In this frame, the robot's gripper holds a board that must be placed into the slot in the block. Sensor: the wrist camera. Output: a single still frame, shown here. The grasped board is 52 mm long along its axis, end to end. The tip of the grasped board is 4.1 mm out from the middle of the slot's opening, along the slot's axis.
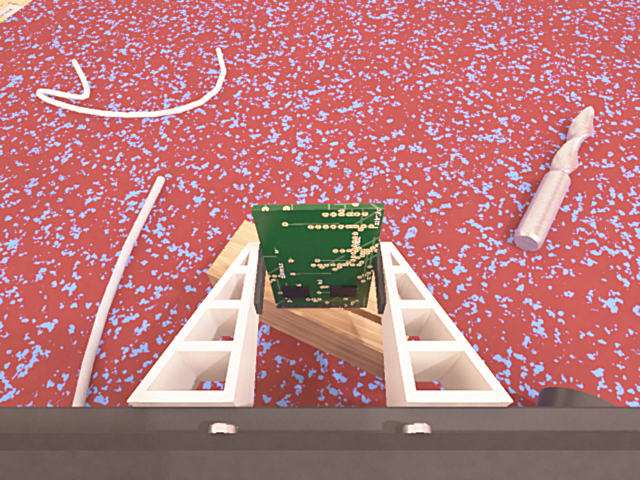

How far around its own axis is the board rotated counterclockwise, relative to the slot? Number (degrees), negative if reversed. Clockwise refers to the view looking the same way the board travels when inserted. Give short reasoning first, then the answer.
Across its tip, its midline runs from (276, 306) to (366, 305)
Matched to the slot, that would run from (282, 288) to (363, 324)
So it's rolled about 26° counterclockwise
Final answer: 26
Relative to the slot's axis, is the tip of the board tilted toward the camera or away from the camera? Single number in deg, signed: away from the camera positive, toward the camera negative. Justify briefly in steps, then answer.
Tip at (321, 306)
50 mm back along its center line: (317, 212)
If it were straight, that would be at (317, 212)
The difference has a component of 0.0 px away from the camera
At about 3.54 px/mm, that's 0.0 / 3.54 = 0.0 mm
Its top leans asin(0.0 / 50) = 0° that way
Final answer: 0
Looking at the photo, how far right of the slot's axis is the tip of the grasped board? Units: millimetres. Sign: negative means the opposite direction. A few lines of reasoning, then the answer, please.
Tip at (321, 306), slot at (346, 305)
Gap along the axis ≈ 4.1 mm
Pushed straight in, it lands at (321, 311)
Its miss has a component of 24.1 px left
Scale that way ≈ 2.98 px/mm
Offset = 24.1 / 2.98 = 8.1 mm
Final answer: -8.1
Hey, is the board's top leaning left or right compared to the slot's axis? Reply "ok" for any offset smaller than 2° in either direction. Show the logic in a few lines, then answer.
Tip at (321, 306)
50 mm back along its center line: (317, 212)
If it were straight, that would be at (317, 212)
The difference has a component of 0.0 px right
At about 4.45 px/mm, that's 0.0 / 4.45 = 0.0 mm
Its top leans asin(0.0 / 50) = 0° that way
Final answer: ok
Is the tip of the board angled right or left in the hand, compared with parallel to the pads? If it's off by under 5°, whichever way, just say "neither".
neither
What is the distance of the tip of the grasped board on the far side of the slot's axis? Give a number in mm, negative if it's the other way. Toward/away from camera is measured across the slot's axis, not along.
-2.3
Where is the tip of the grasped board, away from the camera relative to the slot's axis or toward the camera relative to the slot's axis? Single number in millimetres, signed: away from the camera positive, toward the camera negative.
-2.3
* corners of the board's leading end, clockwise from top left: (277, 304), (366, 303), (366, 308), (276, 308)
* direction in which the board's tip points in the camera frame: [0.02, 0.56, 0.83]
